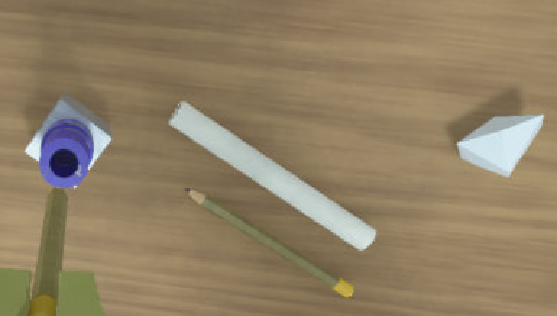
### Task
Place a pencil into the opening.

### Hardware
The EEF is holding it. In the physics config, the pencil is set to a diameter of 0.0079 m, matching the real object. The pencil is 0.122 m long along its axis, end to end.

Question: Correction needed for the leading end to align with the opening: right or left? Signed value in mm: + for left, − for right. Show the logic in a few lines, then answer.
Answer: Leading end at (59, 186), opening at (63, 163)
Gap along the axis ≈ 41.6 mm
Pushed straight in, it lands at (63, 167)
Its miss has a component of 0.5 px left
Scale that way ≈ 2.19 px/mm
Offset = 0.5 / 2.19 = 0.2 mm
Final answer: -0.2

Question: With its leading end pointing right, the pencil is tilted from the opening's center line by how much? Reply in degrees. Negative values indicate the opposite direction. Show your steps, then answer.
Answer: Leading end at (59, 186)
50 mm back along its center line: (53, 229)
If it were straight, that would be at (52, 217)
The difference has a component of 1.4 px right
At about 2.9 px/mm, that's 1.4 / 2.9 = 0.5 mm
Its tail end leans asin(0.5 / 50) = 1° that way, so its leading end points left
Final answer: -1

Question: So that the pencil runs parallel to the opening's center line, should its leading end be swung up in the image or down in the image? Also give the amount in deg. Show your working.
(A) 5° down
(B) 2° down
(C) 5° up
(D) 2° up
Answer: Leading end at (59, 186)
50 mm back along its center line: (53, 229)
If it were straight, that would be at (52, 217)
The difference has a component of 12.6 px down in the image
At about 2.83 px/mm, that's 12.6 / 2.83 = 4.5 mm
Its tail end leans asin(4.5 / 50) = 5° that way, so its leading end points up in the image
Final answer: A

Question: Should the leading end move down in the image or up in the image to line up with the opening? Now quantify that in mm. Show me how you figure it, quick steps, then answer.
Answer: Leading end at (59, 186), opening at (63, 163)
Gap along the axis ≈ 41.6 mm
Pushed straight in, it lands at (63, 167)
Its miss has a component of 4.2 px down in the image
Scale that way ≈ 2.19 px/mm
Offset = 4.2 / 2.19 = 1.9 mm
Final answer: Up, 1.9 mm

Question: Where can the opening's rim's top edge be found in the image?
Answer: (63, 148)

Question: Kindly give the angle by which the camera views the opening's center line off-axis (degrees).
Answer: 11°

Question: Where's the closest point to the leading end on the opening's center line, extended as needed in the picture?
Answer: (59, 182)
